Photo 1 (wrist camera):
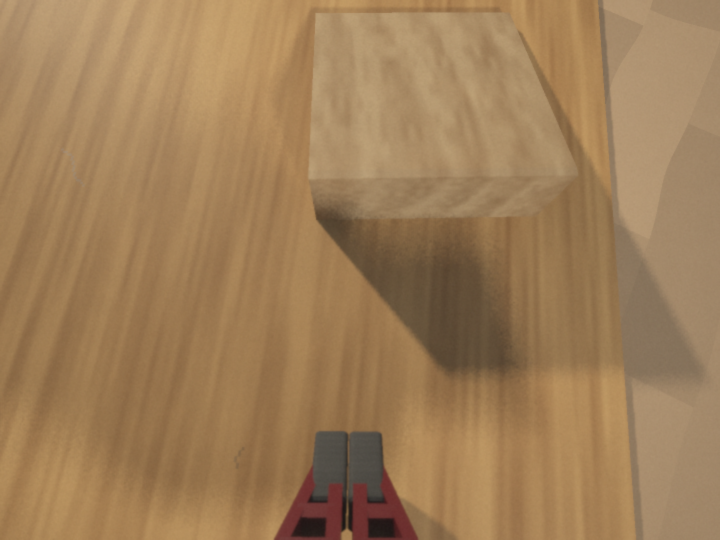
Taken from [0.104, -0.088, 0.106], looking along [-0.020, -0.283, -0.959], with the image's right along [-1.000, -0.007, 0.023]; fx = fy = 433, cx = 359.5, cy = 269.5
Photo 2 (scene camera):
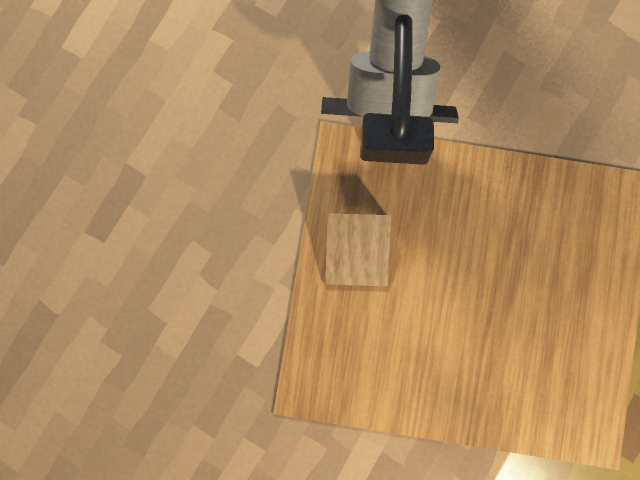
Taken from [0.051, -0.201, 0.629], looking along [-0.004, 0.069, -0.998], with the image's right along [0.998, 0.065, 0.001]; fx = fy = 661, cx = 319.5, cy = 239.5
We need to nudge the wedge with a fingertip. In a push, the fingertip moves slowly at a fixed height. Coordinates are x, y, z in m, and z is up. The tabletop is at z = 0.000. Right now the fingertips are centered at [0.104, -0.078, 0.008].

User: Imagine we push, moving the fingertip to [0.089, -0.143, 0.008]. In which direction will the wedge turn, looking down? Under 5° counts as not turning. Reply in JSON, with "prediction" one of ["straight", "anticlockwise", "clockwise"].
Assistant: {"prediction": "straight"}

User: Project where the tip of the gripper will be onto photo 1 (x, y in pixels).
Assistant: [411, 172]

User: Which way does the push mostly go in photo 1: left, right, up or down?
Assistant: up
